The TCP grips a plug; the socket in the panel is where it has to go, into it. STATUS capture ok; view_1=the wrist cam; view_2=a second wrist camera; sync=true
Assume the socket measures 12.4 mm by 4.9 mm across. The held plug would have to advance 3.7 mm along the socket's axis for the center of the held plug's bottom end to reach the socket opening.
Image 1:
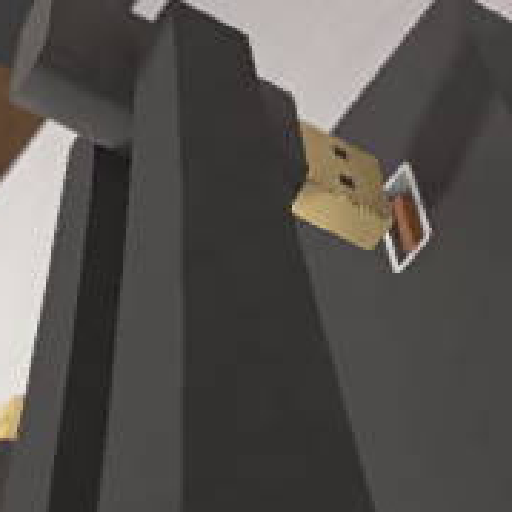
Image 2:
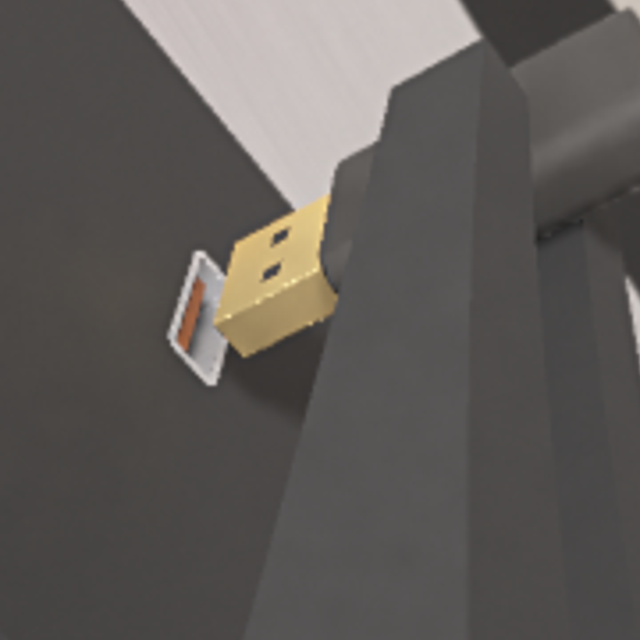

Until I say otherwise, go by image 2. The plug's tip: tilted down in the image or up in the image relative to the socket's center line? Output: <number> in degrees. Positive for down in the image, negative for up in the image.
0
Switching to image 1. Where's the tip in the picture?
(374, 203)
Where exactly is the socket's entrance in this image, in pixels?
(401, 216)
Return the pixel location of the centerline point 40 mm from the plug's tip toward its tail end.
(48, 41)
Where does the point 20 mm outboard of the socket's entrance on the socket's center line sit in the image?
(247, 139)
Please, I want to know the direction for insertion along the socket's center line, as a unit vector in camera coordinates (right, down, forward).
[0.86, 0.44, 0.25]
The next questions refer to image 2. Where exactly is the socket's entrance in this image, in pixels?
(205, 315)
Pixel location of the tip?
(238, 299)
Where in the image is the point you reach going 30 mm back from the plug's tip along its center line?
(532, 146)
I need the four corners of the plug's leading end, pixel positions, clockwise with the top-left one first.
(234, 242), (263, 277), (243, 360), (210, 324)
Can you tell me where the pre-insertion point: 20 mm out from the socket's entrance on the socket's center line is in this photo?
(394, 217)
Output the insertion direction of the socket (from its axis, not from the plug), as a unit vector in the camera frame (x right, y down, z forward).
[-0.85, 0.46, 0.25]
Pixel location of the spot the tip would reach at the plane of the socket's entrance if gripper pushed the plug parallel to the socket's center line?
(204, 317)
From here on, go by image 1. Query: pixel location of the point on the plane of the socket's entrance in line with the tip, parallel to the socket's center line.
(402, 217)
